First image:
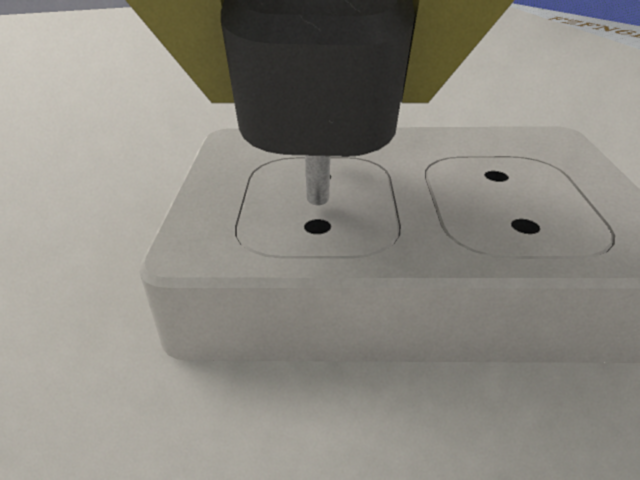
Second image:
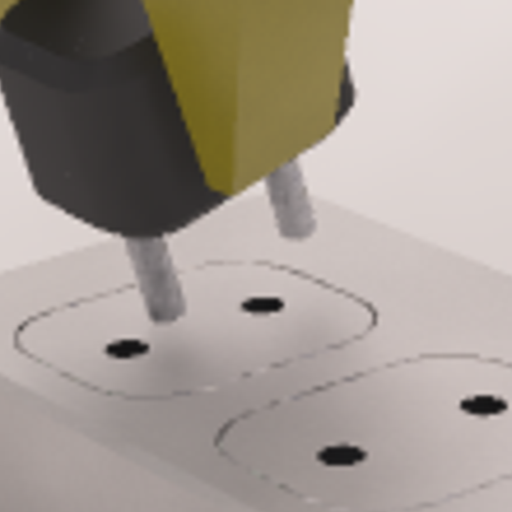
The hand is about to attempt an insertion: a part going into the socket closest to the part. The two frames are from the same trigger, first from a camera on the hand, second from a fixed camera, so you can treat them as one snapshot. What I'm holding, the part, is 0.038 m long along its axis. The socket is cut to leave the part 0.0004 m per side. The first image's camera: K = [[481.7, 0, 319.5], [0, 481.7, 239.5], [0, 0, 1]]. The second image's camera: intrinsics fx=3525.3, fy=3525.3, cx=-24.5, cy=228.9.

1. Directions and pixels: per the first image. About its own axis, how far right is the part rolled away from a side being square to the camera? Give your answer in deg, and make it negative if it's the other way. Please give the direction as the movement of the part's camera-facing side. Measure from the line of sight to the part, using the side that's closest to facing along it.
-2
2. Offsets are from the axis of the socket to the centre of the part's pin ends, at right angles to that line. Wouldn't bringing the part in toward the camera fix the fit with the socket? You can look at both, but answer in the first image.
Yes
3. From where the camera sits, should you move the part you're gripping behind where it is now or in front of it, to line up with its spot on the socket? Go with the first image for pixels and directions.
In front
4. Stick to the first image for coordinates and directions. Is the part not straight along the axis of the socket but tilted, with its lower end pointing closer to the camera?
No
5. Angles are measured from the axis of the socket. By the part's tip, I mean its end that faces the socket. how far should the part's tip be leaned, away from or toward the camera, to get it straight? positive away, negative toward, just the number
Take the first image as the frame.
-16°
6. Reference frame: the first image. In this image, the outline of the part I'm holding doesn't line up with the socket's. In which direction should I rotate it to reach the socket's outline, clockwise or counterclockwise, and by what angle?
Counterclockwise, 2°.
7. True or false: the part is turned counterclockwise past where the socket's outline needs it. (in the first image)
False
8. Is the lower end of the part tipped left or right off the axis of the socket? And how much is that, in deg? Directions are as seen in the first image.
Left, 1°
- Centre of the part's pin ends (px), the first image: (320, 164)
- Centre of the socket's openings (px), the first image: (318, 199)
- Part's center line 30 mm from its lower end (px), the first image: (320, 20)
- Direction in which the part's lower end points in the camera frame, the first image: [0.00, 0.61, 0.79]
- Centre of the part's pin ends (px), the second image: (234, 273)
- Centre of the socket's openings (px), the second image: (195, 326)
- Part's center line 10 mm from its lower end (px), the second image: (212, 199)
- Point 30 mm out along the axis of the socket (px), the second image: (183, 72)
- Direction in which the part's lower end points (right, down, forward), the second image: [0.29, 0.82, 0.49]
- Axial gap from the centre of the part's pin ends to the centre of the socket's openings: 5.0 mm
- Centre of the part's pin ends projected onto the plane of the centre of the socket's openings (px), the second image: (236, 314)
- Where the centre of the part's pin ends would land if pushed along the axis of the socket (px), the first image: (320, 185)
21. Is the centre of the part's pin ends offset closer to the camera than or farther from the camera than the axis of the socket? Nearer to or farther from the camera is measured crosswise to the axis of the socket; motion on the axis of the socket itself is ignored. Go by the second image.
Farther
